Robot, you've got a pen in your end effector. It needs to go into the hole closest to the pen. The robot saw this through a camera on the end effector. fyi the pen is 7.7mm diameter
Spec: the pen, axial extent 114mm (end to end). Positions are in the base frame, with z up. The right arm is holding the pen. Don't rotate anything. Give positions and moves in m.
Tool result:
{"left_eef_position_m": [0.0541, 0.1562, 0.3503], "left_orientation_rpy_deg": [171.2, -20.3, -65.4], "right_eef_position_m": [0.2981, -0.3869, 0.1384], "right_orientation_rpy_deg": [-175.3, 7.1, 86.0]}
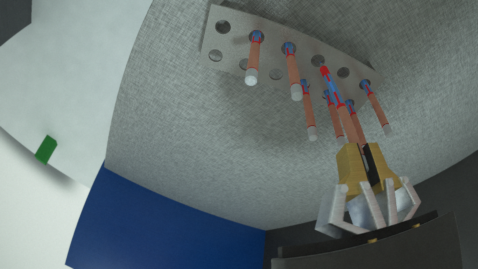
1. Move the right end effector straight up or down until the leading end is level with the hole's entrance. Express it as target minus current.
[0.0000, 0.0000, -0.0018]
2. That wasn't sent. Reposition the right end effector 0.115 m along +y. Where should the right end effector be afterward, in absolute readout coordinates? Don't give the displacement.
[0.2981, -0.2719, 0.1384]
